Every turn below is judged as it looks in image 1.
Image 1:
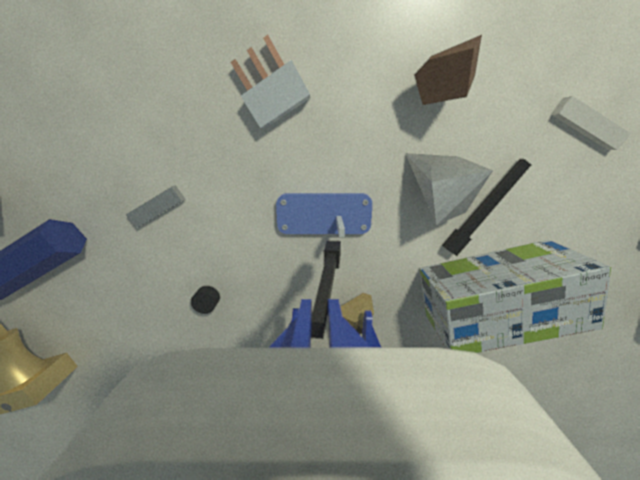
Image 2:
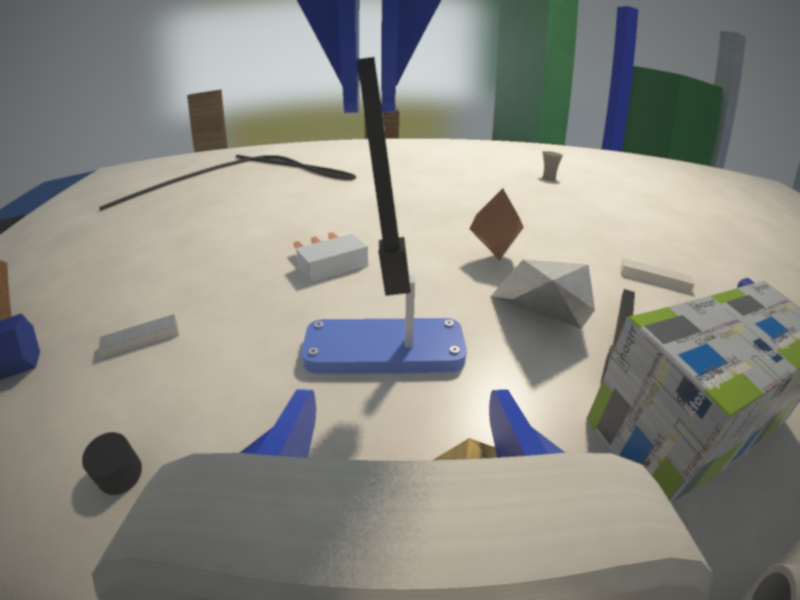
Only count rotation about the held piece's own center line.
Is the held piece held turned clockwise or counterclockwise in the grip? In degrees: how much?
0°
